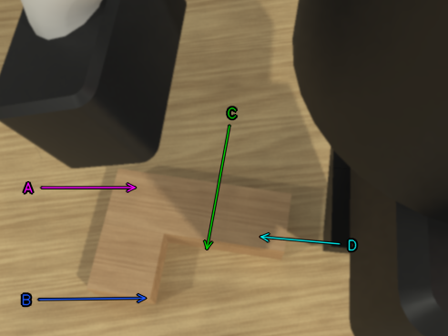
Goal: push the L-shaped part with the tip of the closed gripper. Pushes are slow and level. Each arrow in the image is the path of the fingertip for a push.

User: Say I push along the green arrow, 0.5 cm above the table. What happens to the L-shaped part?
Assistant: It slides, and turns clockwise by about 20° (seen from above).
